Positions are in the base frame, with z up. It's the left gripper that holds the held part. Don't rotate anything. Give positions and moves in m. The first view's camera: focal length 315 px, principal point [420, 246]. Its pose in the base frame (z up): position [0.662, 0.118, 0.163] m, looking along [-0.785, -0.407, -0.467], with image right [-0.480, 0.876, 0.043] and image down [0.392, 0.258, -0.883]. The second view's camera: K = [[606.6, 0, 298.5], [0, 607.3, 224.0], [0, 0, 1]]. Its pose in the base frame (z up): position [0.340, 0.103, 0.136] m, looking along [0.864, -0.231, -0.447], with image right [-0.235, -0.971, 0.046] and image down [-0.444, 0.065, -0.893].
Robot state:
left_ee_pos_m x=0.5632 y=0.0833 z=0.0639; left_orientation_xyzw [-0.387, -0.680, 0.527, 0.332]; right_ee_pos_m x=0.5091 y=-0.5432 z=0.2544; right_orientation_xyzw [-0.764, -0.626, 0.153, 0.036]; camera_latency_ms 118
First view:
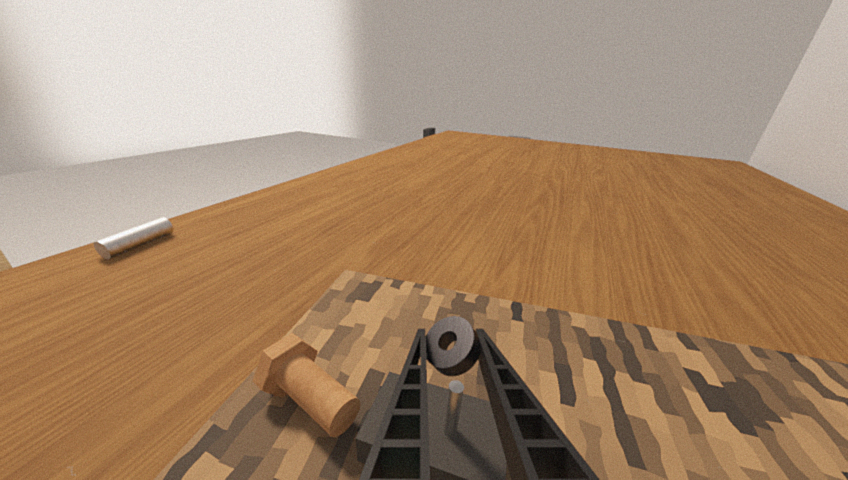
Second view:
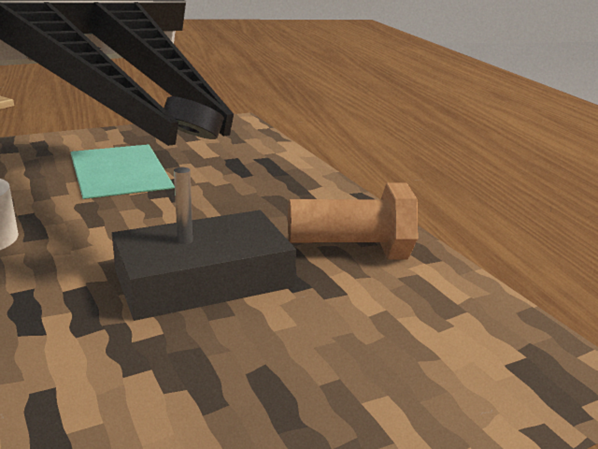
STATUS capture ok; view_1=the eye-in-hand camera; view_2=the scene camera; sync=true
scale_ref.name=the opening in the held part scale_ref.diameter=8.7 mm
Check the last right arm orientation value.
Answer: [-0.764, -0.626, 0.153, 0.036]
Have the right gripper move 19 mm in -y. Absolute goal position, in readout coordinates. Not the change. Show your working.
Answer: Now at x=0.5091 y=-0.5432 z=0.2544
Move by x=0.0000 y=-0.0190 z=0.0000
x: 0.5091 + 0.0000 = 0.5091
y: -0.5432 - 0.0190 = -0.5622
z: 0.2544 + 0.0000 = 0.2544
=> x=0.5091 y=-0.5622 z=0.2544
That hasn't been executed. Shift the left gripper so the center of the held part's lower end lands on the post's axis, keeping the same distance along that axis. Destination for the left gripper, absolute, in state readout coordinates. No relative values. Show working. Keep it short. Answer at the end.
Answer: Now at x=0.5632 y=0.0833 z=0.0639
Move by x=0.0027 y=0.0031 z=0.0000
x: 0.5632 + 0.0027 = 0.5659
y: 0.0833 + 0.0031 = 0.0864
z: 0.0639 + 0.0000 = 0.0639
=> x=0.5659 y=0.0864 z=0.0639
